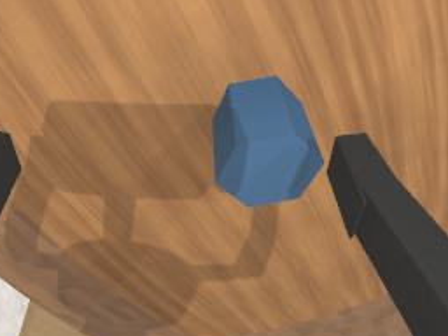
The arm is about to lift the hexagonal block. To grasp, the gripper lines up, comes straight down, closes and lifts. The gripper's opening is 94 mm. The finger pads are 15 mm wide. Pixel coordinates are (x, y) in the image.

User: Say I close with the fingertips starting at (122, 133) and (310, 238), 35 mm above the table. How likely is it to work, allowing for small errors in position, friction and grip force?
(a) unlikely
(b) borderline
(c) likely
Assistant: b
